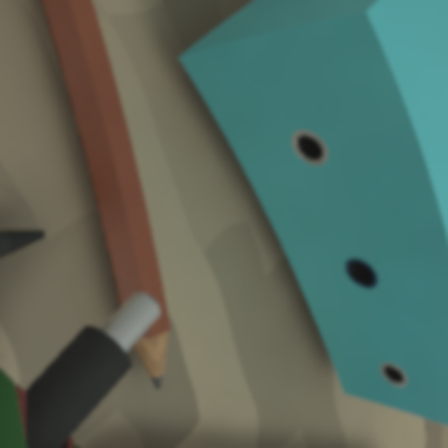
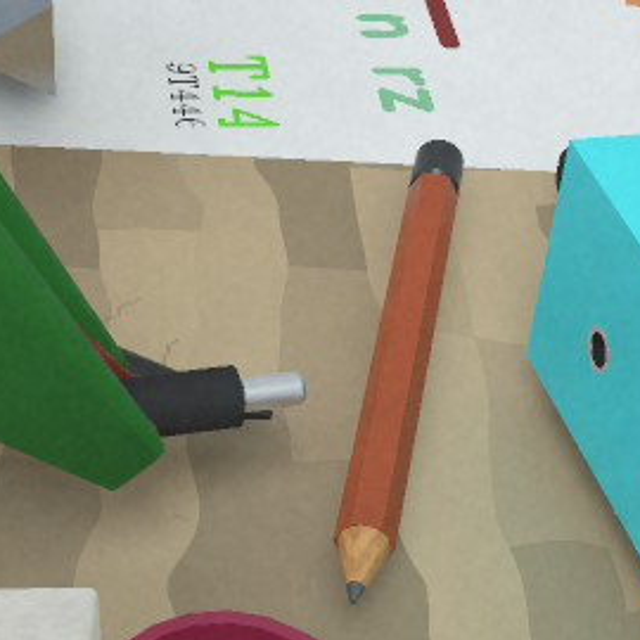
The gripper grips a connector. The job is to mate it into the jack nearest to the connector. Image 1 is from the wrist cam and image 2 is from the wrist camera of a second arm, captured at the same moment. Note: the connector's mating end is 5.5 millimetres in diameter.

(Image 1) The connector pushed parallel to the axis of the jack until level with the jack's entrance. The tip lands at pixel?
x=297, y=139

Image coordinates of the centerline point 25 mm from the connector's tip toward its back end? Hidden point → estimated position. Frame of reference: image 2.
x=149, y=407

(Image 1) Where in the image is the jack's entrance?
x=309, y=147

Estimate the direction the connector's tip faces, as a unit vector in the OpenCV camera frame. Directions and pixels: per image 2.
[0.94, -0.15, 0.29]

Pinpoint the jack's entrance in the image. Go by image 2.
x=598, y=350

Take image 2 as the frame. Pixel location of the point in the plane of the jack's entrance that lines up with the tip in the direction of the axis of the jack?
x=591, y=353

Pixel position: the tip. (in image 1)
x=149, y=301

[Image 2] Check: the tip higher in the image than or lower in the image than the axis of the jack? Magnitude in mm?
lower, 0.3 mm

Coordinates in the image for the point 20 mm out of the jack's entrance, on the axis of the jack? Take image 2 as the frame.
x=486, y=363

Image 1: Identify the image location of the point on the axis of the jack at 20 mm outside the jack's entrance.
x=261, y=202

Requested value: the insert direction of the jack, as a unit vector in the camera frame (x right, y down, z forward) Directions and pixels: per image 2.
[0.95, -0.14, 0.29]

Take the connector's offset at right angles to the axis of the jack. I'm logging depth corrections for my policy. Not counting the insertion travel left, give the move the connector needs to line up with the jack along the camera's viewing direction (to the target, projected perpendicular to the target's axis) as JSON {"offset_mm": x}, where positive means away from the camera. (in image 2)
{"offset_mm": -2.9}

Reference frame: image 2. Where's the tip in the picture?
x=303, y=387

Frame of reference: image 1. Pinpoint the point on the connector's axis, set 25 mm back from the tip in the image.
x=49, y=411
